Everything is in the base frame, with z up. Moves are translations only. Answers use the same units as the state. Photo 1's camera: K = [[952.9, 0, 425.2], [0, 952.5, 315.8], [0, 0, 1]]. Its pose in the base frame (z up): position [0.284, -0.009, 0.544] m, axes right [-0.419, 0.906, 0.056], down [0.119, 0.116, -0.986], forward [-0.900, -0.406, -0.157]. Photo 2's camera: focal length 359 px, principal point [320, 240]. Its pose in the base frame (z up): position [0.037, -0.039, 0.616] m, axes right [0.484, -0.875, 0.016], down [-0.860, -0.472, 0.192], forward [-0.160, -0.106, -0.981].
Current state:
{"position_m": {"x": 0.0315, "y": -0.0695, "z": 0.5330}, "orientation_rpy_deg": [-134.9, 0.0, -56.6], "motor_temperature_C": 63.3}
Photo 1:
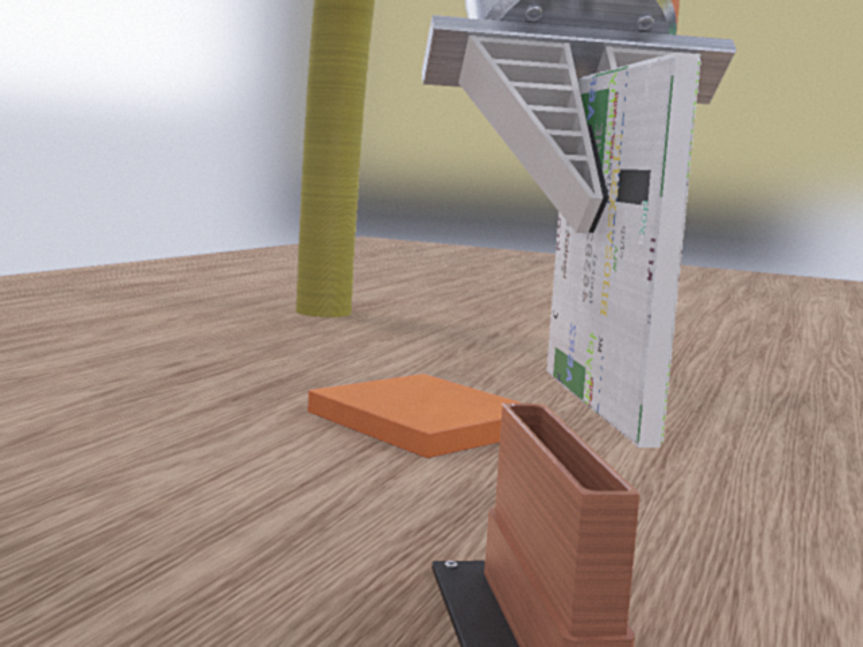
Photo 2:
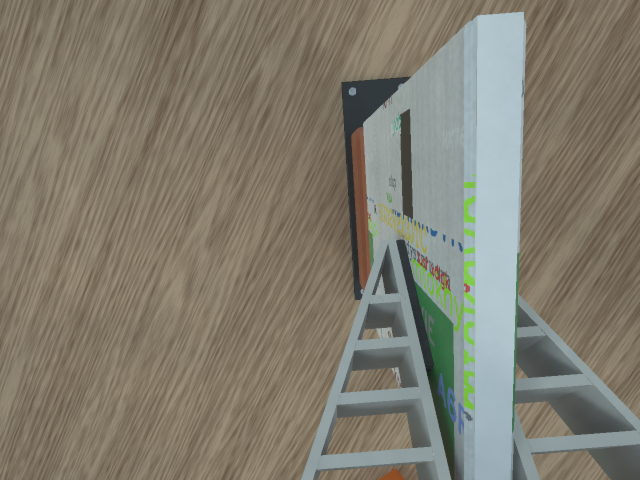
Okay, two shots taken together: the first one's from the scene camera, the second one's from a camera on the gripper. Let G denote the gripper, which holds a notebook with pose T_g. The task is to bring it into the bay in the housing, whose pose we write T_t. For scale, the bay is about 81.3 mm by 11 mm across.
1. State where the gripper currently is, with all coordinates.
{"x": 0.0315, "y": -0.0695, "z": 0.5330}
